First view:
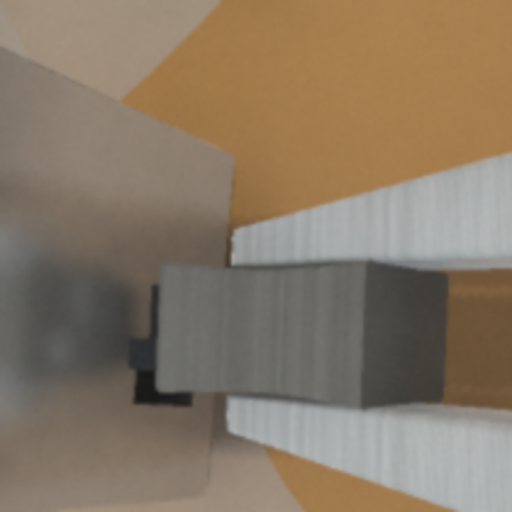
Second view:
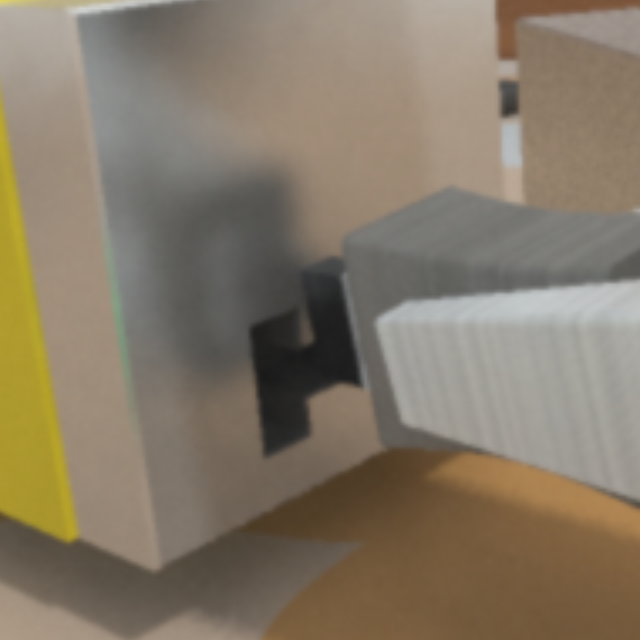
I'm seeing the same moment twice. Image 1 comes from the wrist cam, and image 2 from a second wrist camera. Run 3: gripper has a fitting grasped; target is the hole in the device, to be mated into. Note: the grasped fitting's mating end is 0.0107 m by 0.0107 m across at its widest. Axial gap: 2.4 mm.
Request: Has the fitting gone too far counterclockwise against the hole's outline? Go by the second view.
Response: Yes
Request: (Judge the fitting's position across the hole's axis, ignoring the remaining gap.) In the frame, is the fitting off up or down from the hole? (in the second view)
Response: up
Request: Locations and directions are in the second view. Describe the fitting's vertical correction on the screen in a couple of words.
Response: Move it down
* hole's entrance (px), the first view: (168, 357)
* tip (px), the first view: (157, 326)
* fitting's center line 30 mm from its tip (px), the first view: (362, 334)
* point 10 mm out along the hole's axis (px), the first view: (230, 361)
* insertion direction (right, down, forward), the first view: [-0.86, -0.04, 0.50]
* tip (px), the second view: (349, 304)
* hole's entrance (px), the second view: (308, 371)
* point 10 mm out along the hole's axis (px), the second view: (387, 393)
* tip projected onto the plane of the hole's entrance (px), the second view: (330, 299)
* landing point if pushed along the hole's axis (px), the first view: (142, 325)
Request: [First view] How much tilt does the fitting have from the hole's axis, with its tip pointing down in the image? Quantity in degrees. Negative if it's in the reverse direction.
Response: 0
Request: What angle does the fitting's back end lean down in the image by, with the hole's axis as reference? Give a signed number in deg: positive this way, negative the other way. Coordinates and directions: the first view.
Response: 0
